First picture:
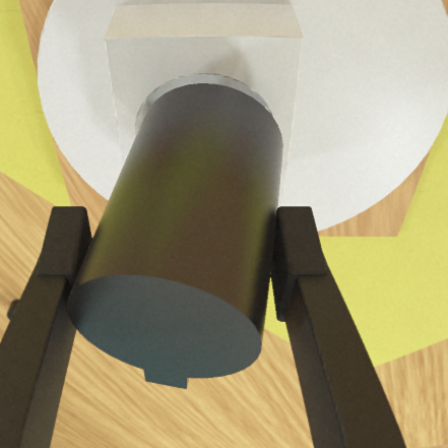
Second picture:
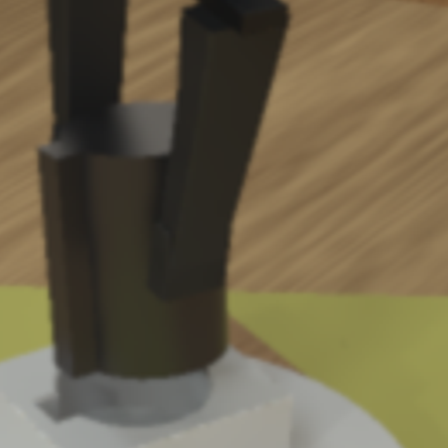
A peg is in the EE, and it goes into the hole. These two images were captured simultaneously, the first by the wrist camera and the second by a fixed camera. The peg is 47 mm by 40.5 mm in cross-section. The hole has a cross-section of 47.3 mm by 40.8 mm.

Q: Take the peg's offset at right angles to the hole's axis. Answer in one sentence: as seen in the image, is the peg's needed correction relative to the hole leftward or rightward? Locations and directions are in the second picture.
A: Its needed correction is leftward.
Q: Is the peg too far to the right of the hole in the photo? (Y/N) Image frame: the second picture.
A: Y
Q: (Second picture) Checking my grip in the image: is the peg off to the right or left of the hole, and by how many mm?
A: Right, 5 mm
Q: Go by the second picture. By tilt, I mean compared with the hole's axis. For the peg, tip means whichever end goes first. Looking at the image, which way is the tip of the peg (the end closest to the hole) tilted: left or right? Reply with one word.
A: right
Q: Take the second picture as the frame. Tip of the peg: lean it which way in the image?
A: Left
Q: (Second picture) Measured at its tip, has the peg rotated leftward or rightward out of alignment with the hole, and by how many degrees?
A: Rightward, 5°
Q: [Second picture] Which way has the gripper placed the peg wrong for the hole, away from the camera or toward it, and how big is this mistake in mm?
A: Away from the camera, 1 mm.
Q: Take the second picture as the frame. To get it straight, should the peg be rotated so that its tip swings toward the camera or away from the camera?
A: Away from the camera
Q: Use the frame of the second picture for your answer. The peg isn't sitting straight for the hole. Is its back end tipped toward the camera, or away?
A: Away
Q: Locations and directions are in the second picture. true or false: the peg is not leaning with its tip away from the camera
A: true
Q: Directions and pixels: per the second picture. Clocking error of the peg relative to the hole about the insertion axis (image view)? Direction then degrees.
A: CW 2 deg
